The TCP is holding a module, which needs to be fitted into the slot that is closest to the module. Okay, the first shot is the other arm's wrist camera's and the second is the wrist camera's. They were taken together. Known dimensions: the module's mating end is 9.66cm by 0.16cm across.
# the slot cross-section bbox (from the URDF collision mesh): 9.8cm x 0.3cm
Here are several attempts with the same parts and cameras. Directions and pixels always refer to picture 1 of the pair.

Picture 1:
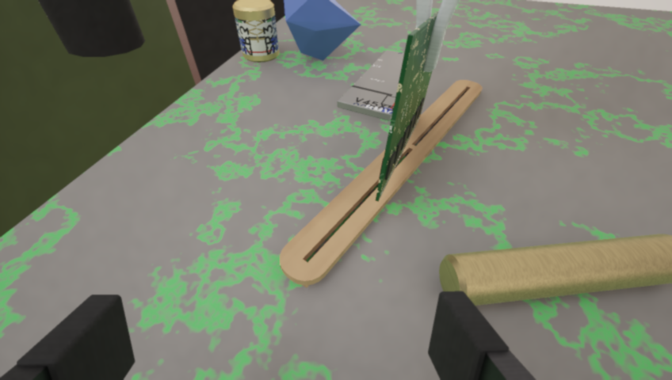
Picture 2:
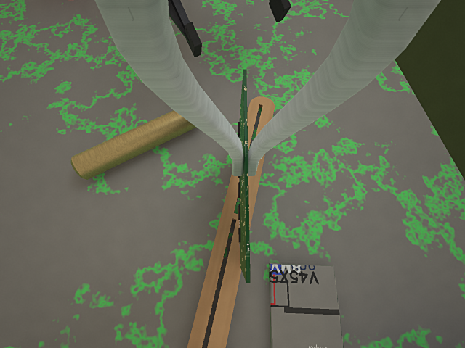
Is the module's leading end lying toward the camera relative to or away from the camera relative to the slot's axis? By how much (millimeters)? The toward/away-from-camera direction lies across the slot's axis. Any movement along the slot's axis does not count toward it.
away, 32.1 mm

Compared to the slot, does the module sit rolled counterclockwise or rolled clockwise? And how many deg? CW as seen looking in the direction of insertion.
counterclockwise, 13°
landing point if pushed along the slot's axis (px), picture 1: (399, 160)

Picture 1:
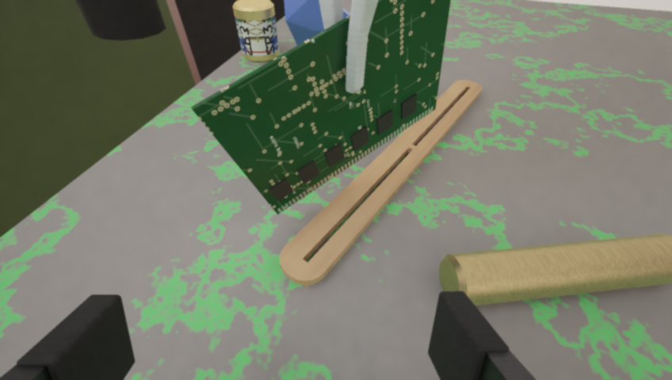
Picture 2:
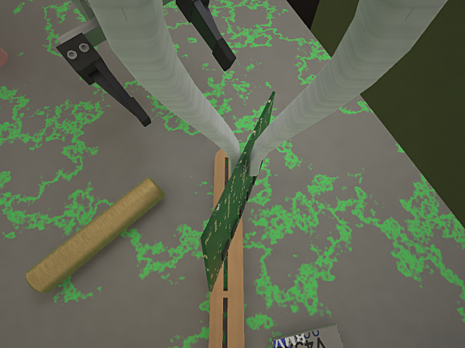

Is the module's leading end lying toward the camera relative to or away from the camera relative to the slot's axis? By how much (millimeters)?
away, 8.3 mm

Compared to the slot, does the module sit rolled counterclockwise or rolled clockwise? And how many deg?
clockwise, 21°
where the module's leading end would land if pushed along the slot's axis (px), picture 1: (357, 181)

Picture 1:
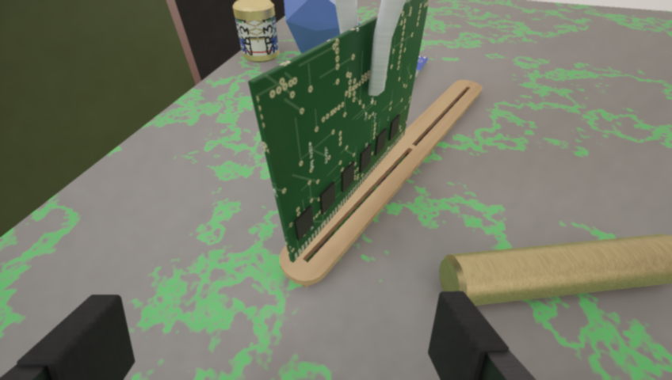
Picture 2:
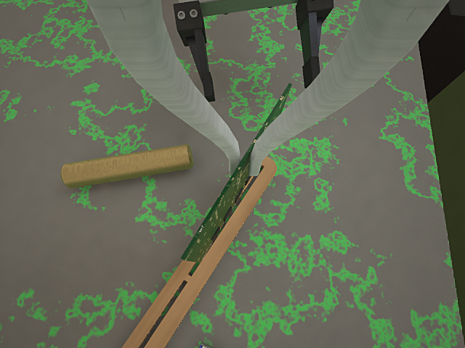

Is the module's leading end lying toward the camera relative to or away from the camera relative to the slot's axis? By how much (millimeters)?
toward, 9.2 mm

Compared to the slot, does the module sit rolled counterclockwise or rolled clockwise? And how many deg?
counterclockwise, 3°
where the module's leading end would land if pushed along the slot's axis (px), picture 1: (356, 206)

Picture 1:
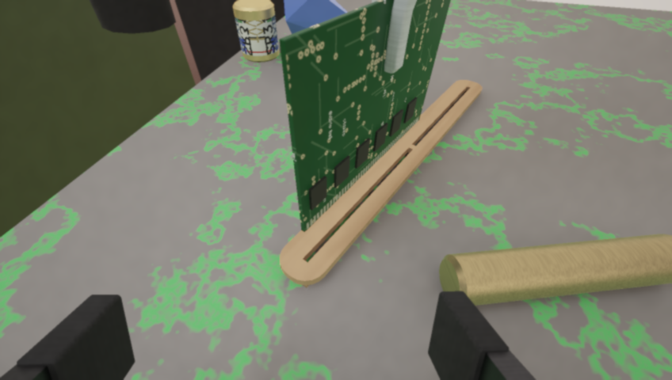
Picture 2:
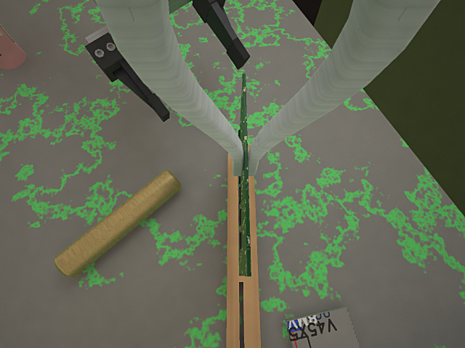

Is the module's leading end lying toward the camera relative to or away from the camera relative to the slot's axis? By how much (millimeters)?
0.0 mm

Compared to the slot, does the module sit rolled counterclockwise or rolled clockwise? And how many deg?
0°
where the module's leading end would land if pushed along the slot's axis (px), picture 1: (367, 194)
